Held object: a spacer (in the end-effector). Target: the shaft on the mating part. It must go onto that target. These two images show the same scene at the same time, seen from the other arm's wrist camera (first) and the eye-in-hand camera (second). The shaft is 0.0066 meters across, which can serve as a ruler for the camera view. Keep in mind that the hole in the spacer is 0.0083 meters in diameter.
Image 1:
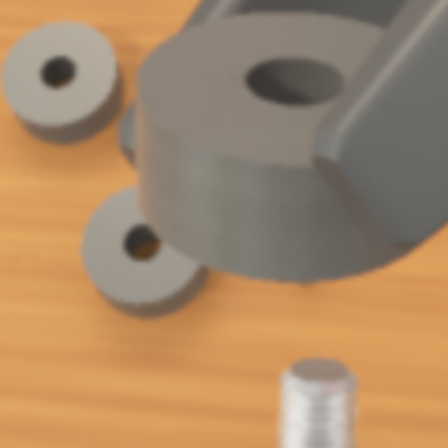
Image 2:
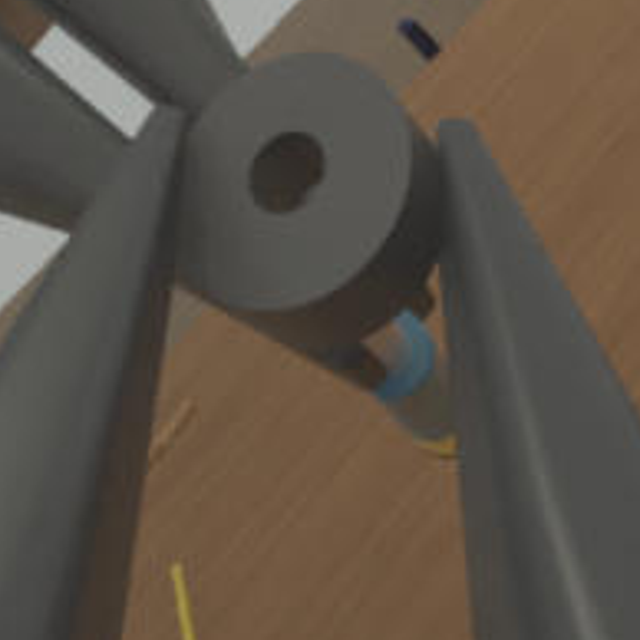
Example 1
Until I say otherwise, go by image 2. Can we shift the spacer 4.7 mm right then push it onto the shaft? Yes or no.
No. That move goes the wrong way. Swing the spacer's tail end 12.9 degrees right and 8.7 degrees down in the image, pivoting on its leading end. Move the spacer 4.7 mm left. Then push it straight on.
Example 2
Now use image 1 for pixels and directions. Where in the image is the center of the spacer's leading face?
(289, 192)
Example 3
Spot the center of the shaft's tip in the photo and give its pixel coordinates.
(319, 370)
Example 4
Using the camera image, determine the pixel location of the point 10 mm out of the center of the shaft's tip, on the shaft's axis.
(322, 256)
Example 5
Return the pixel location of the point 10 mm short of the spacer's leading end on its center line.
(295, 89)
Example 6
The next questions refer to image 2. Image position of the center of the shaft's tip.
(313, 252)
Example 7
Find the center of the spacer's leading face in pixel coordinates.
(331, 216)
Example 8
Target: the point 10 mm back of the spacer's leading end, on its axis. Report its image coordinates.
(289, 174)
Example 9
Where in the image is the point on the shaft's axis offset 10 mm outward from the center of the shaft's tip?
(295, 229)
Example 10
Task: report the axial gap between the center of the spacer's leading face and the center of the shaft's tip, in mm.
14.2
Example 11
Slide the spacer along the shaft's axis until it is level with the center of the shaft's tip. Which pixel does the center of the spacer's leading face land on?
(354, 252)
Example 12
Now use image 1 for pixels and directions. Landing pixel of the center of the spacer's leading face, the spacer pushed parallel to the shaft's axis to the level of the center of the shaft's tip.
(286, 350)
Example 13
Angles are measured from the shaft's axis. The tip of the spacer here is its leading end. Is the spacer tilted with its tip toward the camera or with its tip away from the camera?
It's tilted 15.5° with its tip away from the camera.
